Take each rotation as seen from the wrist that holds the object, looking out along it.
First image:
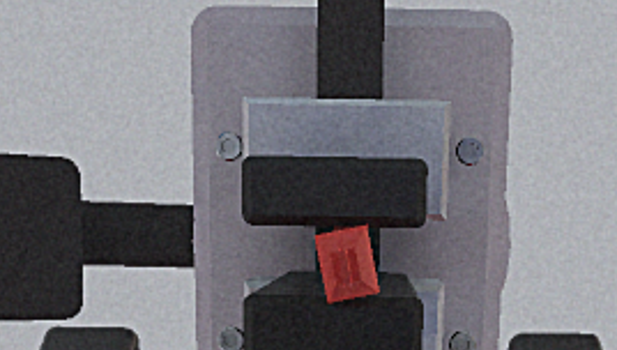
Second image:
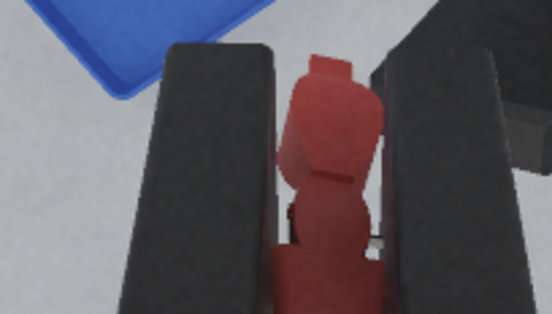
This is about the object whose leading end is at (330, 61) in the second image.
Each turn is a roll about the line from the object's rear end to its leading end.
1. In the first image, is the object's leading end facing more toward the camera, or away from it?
Toward
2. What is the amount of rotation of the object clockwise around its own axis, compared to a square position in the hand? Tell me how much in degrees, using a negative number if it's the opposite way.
+12
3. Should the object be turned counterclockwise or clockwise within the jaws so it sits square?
Counterclockwise
